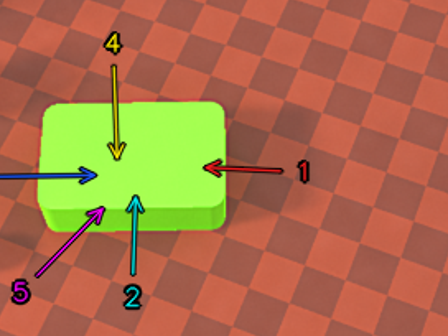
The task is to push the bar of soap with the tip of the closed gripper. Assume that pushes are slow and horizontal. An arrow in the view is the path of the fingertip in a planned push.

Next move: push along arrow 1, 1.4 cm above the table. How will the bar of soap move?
It slides along with almost no turn.

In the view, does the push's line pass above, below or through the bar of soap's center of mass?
Through it

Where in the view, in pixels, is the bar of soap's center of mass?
(134, 166)
